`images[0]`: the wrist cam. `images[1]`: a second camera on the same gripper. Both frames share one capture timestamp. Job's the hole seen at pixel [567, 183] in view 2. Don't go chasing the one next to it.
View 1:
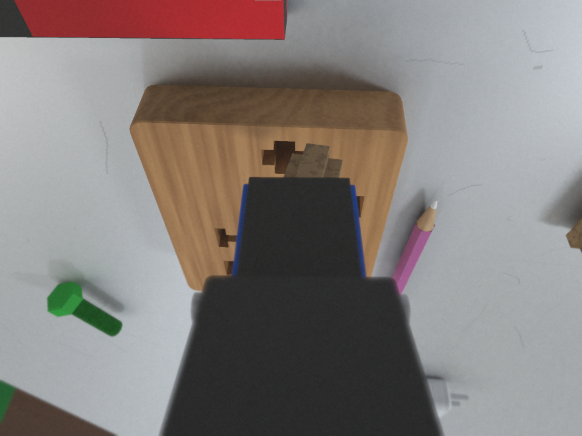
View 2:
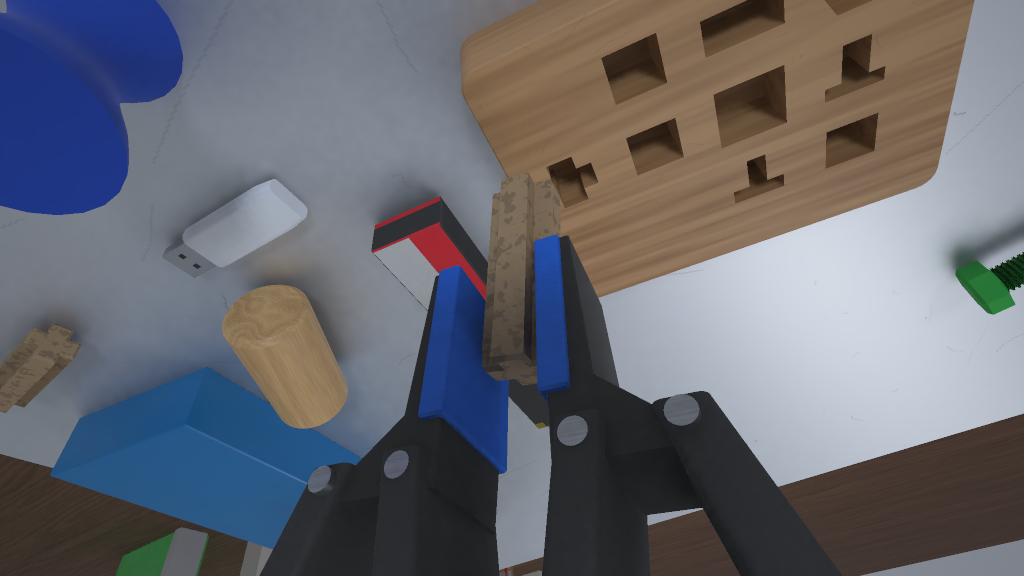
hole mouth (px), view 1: (284, 158)
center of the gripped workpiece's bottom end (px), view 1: (317, 164)
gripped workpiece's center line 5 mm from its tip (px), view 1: (314, 173)
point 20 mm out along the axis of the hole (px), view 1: (280, 203)
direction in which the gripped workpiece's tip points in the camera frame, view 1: [0.20, -0.64, 0.74]
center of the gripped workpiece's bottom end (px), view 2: (526, 192)
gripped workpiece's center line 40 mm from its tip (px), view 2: (522, 336)
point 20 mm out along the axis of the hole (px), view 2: (580, 230)
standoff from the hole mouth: 11.6 mm
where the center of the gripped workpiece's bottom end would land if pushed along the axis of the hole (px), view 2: (522, 166)
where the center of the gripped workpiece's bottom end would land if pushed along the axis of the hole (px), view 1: (317, 139)
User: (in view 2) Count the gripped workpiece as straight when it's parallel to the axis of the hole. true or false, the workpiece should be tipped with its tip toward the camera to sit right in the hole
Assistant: false
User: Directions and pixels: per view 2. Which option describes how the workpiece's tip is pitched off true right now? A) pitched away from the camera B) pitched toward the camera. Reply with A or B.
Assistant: B
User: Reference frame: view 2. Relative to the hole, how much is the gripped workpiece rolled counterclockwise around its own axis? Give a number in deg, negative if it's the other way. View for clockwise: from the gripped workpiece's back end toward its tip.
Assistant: 0
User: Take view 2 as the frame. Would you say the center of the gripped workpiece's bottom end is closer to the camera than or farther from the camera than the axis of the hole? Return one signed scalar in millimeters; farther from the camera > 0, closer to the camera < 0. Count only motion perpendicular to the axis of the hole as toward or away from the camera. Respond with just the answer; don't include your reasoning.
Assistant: -9.1
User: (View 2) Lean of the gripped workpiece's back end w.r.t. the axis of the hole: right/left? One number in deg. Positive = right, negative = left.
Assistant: -10
